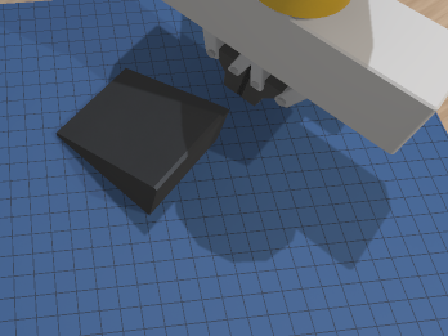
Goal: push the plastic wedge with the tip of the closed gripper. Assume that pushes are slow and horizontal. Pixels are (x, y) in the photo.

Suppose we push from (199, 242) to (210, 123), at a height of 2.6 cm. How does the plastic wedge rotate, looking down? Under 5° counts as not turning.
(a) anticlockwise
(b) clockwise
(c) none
a
